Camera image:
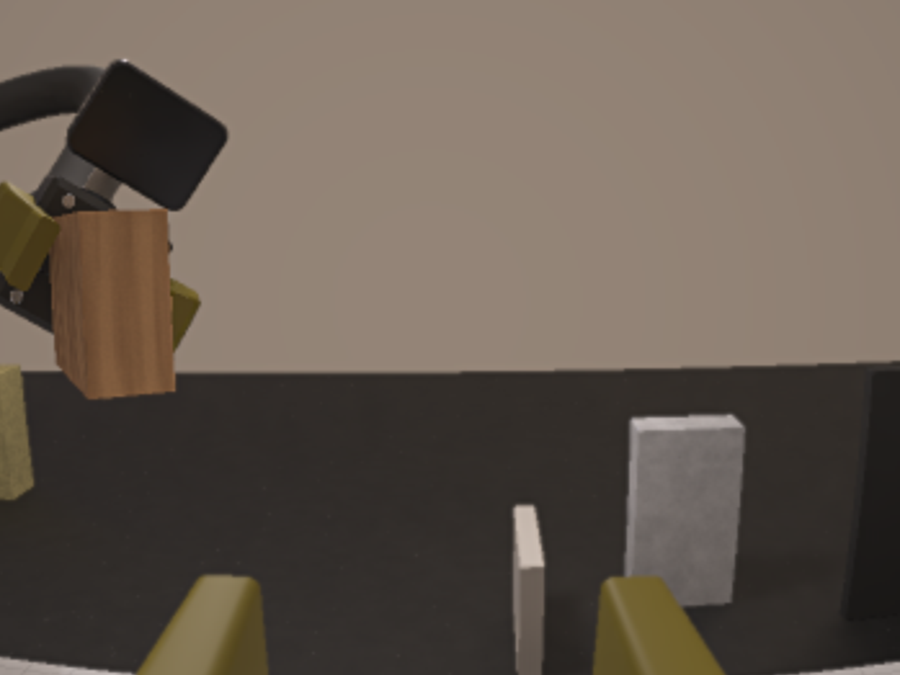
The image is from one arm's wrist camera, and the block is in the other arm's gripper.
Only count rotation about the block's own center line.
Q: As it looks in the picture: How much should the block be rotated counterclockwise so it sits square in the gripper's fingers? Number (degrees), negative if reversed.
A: -32
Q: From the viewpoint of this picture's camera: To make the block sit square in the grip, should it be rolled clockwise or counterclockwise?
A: Clockwise
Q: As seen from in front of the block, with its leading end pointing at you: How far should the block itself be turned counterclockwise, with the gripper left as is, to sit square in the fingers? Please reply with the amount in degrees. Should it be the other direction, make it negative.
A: -32
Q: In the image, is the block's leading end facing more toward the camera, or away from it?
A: Toward
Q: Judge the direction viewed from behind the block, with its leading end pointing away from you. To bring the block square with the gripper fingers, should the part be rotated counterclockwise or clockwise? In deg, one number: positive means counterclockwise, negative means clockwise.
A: 32
